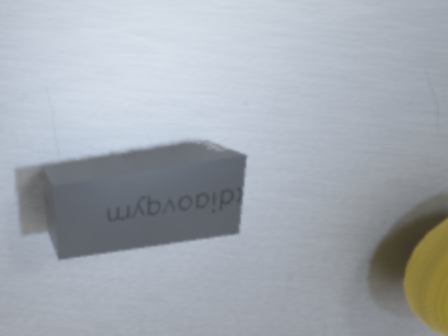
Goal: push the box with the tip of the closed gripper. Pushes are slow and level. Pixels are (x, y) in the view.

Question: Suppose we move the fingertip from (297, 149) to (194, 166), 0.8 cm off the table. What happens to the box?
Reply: It slides along with almost no turn.
